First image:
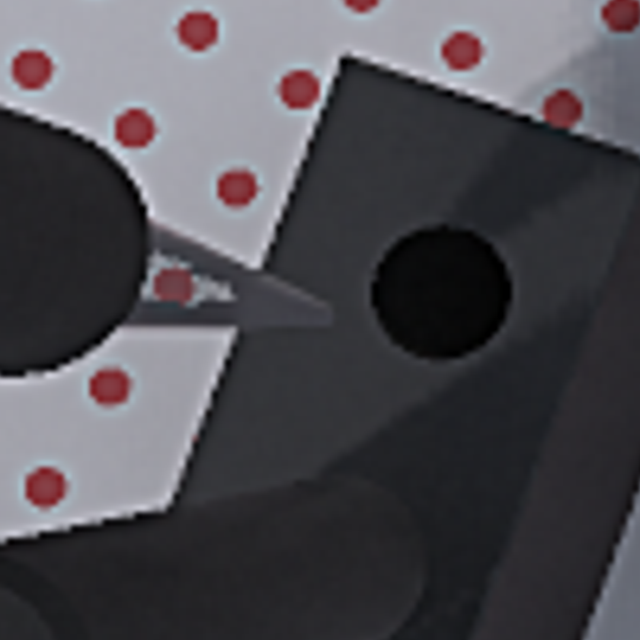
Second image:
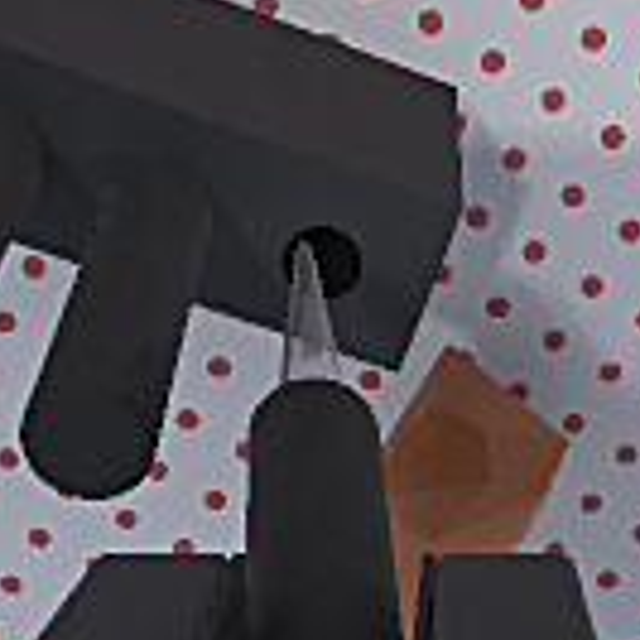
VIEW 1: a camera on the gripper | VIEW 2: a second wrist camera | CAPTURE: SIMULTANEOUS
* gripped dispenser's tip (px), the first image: (322, 315)
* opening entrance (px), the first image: (441, 292)
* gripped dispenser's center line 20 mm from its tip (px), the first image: (212, 291)
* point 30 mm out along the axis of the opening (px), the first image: (302, 288)
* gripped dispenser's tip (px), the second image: (304, 249)
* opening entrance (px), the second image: (321, 263)
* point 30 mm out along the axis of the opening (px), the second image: (309, 376)
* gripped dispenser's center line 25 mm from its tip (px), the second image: (309, 342)
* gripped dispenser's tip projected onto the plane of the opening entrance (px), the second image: (307, 220)
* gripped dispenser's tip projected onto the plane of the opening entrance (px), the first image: (361, 315)
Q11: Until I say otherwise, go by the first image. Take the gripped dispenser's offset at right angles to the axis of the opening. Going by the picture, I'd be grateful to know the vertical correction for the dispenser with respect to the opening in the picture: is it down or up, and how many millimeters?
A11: Up, 1.5 mm
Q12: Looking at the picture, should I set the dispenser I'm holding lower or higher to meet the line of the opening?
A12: higher
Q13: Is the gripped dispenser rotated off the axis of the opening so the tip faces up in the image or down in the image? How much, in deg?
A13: 4 degrees down
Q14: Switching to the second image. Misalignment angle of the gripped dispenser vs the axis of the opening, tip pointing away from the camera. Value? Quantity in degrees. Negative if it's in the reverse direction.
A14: 1
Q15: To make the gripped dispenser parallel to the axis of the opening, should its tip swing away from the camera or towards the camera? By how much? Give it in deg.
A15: 1 degree towards
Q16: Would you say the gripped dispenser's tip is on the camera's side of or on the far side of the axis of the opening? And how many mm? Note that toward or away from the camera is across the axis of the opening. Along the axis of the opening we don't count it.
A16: 4.8 mm to the camera's side
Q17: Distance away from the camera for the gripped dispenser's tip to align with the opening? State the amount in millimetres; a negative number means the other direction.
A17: 4.8
